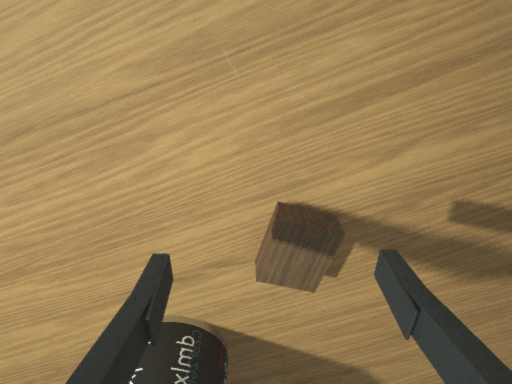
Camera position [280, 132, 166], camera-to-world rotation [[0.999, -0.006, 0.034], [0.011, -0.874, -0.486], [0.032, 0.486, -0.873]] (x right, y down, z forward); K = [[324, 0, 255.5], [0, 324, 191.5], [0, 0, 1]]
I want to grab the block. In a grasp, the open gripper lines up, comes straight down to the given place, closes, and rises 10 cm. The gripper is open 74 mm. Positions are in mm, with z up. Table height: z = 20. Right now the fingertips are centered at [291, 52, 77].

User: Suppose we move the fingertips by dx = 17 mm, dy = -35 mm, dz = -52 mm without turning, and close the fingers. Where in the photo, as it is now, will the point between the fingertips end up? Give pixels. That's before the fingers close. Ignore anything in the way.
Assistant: [294, 248]

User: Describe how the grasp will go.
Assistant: It's held firmly, and lifts cleanly.

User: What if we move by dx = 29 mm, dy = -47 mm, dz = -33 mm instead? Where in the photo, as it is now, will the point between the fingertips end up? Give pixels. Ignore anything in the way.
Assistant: [322, 290]

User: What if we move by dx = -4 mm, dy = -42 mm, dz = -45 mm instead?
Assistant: [257, 267]
